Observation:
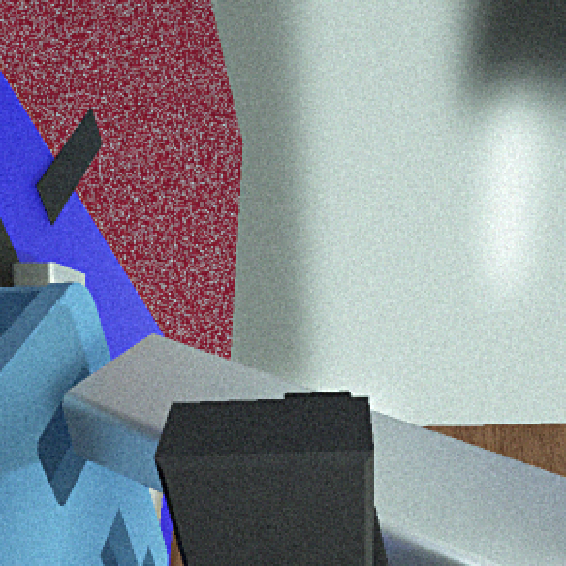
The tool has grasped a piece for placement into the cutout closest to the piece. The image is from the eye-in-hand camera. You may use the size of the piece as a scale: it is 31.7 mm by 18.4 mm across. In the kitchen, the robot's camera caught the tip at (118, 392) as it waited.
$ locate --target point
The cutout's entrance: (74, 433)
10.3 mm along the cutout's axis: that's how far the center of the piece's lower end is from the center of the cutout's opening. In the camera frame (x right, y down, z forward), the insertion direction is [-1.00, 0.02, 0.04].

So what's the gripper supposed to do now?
Tilt the piece's rear end 19.6 degrees up in the image and 17.5 degrees away from the camera, pivoting on its tip. Shift the piece 9 mm down in the image and 1 mm towards the camera. Then slide it straight in.
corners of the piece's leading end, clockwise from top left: (59, 396), (157, 329), (165, 389), (76, 461)
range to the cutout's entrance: 15.7 cm
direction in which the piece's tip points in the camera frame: [-0.89, -0.32, 0.31]
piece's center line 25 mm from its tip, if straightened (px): (224, 390)
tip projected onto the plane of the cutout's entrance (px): (75, 393)
